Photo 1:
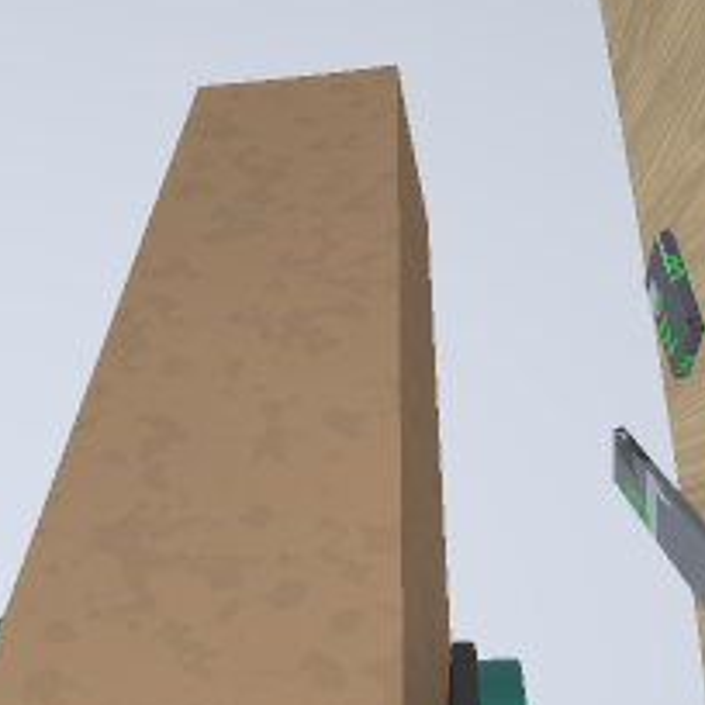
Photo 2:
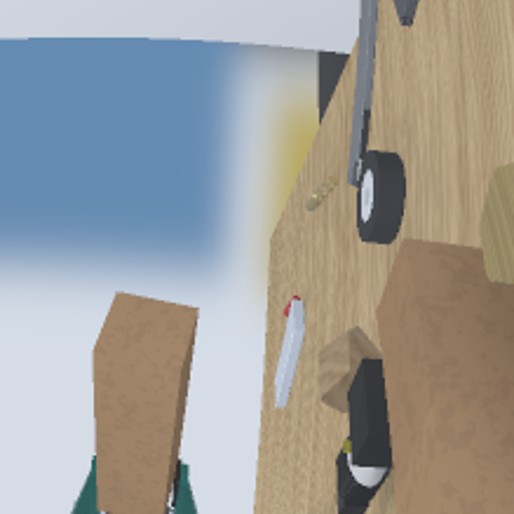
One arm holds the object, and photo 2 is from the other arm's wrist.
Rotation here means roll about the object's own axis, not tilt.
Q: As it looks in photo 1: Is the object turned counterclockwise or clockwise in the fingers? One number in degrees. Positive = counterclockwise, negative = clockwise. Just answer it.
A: 9

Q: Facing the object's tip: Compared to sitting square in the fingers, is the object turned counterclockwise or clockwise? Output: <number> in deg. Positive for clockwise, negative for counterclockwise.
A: 9

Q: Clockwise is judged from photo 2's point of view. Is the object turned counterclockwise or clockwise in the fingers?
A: Clockwise

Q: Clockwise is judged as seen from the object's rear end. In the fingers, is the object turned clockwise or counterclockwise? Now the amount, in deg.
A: 9 degrees counterclockwise
